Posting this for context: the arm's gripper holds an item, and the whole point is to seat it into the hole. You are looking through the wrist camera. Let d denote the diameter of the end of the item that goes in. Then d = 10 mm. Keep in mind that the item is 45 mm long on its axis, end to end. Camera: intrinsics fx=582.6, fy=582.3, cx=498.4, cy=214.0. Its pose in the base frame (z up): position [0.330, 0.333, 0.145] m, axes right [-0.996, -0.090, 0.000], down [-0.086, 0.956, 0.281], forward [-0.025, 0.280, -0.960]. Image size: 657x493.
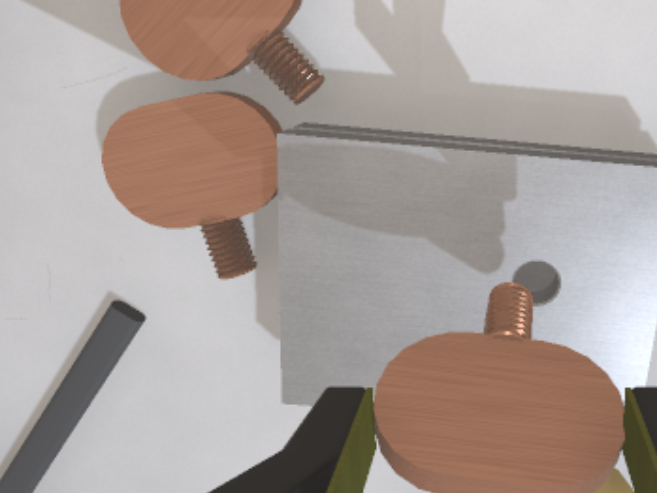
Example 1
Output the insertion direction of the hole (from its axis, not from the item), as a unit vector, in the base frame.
[0.00, 0.00, -1.00]

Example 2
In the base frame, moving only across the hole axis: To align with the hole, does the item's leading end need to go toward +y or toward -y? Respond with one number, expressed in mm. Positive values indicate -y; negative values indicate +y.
-0.1

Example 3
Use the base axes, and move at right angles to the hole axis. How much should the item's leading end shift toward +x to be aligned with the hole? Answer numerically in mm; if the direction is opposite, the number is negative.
-6.1

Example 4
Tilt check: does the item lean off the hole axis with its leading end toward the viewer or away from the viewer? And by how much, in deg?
Toward, 16 deg

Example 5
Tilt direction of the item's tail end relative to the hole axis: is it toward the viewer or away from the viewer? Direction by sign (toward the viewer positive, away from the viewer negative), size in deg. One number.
-16

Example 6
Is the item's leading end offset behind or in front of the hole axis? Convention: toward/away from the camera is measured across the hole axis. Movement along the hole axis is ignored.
In front

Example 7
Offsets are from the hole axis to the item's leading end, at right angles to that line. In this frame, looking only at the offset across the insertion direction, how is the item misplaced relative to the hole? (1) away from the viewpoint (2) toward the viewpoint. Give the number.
2

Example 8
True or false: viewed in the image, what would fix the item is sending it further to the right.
True

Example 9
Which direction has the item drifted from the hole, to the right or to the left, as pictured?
It has drifted to the left.

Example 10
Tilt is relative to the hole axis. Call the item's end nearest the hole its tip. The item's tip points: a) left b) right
b

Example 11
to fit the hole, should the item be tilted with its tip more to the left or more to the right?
left

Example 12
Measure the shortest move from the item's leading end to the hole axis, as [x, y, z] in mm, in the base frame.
[-6.1, 0.1, 0.0]
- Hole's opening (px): (536, 283)
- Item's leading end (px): (511, 298)
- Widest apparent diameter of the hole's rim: 46 px
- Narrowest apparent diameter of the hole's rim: 42 px
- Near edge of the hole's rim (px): (534, 262)
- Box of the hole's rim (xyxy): [513, 262, 558, 304]
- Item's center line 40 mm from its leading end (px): (493, 464)
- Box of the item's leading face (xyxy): [489, 281, 533, 314]
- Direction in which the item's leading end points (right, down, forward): [0.09, -0.55, 0.83]
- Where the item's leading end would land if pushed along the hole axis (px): (510, 280)
